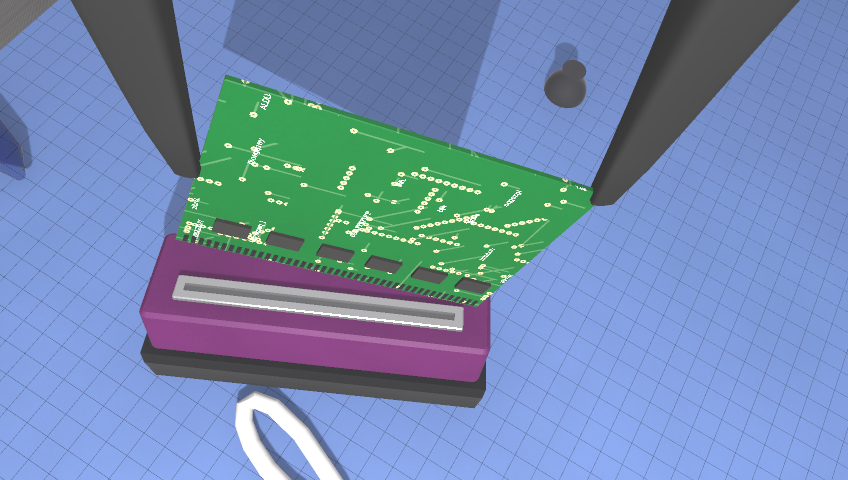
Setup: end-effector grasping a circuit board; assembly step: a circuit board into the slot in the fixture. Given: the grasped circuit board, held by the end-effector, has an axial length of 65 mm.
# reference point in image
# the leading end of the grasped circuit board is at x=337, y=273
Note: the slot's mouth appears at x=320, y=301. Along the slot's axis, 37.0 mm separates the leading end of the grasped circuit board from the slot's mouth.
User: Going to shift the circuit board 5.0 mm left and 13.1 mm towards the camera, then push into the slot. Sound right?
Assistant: No. That move goes the wrong way. Swing the circuit board's rear end 18° left and 6° away from the camera, pivoting on its leading end. Turn it 4° clockwise, as seen from its rear end. Shift the circuit board 5.0 mm left and 13.1 mm away from the camera. Then slide it straight in.
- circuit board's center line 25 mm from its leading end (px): x=368, y=231
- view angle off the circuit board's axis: 33°
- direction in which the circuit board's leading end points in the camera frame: [-0.41, 0.48, 0.77]
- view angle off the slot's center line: 31°
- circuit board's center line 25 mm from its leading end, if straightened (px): x=339, y=220
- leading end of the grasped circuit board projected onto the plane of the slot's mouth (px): x=335, y=335
